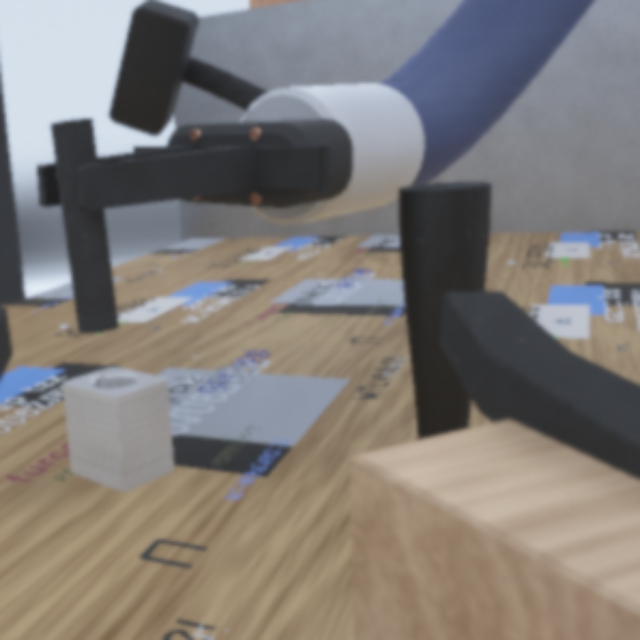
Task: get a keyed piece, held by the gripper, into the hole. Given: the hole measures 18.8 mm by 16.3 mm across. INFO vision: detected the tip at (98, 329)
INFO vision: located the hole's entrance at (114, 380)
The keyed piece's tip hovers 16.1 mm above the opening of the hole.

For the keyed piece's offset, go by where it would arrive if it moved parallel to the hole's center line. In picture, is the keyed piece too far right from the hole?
No
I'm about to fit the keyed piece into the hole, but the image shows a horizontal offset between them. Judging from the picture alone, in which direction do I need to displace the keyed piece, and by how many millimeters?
Right, 4 mm.
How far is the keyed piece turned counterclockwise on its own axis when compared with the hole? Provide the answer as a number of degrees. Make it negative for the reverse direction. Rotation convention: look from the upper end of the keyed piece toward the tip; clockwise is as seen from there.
0
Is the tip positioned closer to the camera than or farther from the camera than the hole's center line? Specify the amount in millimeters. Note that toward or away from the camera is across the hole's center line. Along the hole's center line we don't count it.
Can't tell exactly from this view: somewhere between 15 mm farther and 27 mm farther. I'd look again from closer, or from another side.
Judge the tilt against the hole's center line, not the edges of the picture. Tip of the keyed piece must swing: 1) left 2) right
1
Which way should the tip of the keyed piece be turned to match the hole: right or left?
Left
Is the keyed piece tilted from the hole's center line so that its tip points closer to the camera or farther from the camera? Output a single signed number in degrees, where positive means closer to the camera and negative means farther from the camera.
3
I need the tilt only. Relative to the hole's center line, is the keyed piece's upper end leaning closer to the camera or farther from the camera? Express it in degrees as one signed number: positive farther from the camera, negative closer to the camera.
3
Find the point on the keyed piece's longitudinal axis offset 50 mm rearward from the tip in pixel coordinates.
(81, 197)
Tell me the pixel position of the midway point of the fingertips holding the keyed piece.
(60, 187)
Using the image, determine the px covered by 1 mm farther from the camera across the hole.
0.8
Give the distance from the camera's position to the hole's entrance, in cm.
30.6 cm
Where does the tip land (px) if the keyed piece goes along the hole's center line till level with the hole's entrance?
(102, 369)
